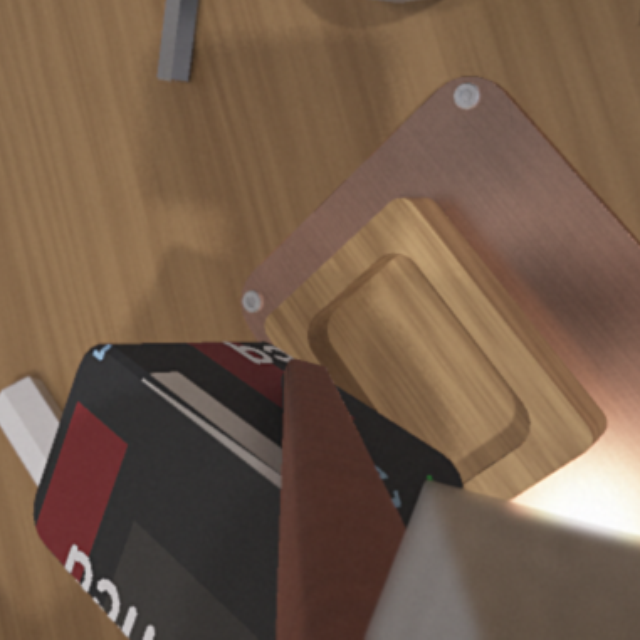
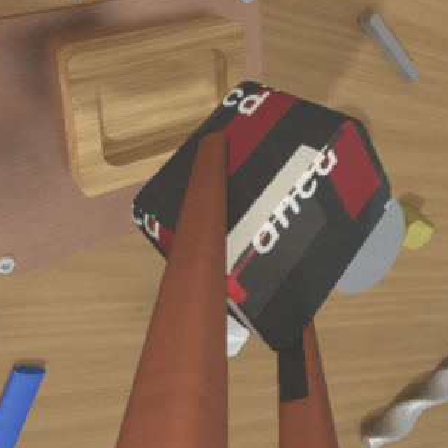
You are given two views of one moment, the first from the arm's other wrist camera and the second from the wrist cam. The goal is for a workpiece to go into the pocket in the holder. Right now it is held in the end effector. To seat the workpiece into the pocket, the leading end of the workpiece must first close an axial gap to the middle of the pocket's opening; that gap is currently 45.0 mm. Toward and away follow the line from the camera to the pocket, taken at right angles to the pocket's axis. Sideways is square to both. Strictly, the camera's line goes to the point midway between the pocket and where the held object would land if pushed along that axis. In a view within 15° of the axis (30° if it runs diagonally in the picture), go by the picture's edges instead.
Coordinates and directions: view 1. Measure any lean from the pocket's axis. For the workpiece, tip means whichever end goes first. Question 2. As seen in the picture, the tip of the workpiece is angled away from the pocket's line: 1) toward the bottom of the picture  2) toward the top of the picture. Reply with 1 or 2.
1
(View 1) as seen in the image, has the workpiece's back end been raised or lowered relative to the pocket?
it's been raised.
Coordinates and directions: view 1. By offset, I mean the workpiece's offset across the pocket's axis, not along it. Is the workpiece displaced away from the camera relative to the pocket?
No
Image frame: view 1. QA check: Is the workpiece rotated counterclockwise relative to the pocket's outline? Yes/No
Yes
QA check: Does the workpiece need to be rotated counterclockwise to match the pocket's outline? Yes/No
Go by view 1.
No
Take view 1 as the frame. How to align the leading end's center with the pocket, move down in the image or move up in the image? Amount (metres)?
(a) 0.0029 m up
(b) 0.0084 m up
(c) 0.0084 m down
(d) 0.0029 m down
b
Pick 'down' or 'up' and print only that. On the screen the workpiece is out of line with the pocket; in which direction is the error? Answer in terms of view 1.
down
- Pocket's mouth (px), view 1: (410, 376)
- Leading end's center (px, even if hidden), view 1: (318, 483)
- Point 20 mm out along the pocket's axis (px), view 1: (362, 398)
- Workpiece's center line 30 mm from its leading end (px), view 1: (168, 518)
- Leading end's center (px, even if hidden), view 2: (215, 174)
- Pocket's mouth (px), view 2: (167, 105)
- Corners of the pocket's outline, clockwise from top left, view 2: (93, 73), (226, 44), (230, 132), (104, 171)
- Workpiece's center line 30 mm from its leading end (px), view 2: (311, 228)
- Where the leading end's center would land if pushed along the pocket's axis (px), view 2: (141, 113)
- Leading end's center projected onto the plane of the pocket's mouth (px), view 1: (438, 413)
